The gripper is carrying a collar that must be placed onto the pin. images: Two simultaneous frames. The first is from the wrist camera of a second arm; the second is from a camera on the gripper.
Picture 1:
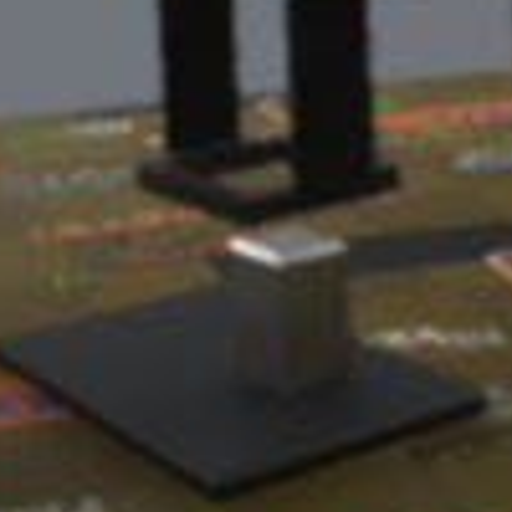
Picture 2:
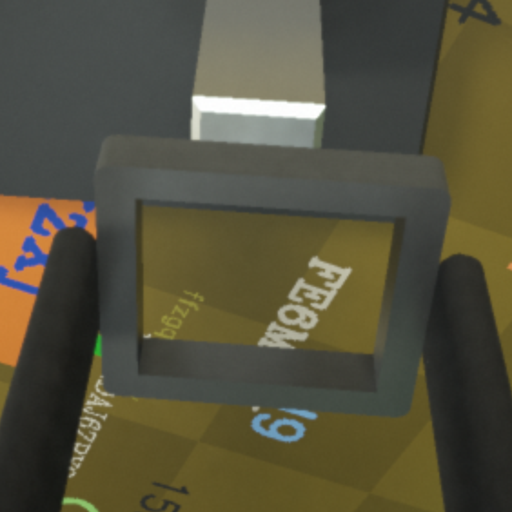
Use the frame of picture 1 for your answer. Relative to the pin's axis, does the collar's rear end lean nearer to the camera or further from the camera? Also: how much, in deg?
0 degrees
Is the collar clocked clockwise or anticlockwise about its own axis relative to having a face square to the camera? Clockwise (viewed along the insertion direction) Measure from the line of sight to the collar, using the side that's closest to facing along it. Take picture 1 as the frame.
anticlockwise
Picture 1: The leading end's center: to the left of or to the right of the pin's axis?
left
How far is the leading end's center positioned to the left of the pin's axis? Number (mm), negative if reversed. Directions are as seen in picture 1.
2.8
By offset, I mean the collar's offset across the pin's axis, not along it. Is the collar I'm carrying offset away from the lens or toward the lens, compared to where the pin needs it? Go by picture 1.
It's offset toward the lens.
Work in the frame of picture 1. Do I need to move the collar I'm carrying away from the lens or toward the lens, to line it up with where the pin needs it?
I need to move it away from the lens.
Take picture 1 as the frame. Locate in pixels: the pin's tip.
(287, 241)
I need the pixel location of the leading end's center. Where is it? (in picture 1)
(266, 189)
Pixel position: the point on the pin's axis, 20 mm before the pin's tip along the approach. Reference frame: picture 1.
(280, 115)
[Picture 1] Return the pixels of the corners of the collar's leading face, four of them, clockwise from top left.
(133, 188), (284, 155), (405, 191), (244, 229)
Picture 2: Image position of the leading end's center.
(264, 264)
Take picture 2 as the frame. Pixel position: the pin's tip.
(255, 157)
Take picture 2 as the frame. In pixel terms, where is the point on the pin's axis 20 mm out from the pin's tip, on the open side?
(247, 329)
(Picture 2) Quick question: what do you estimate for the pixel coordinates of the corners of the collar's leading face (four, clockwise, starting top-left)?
(102, 131), (446, 154), (403, 379), (110, 357)
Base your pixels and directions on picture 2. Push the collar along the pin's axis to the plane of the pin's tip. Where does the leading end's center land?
(266, 191)
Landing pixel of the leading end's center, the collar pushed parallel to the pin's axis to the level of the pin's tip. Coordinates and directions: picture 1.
(269, 248)
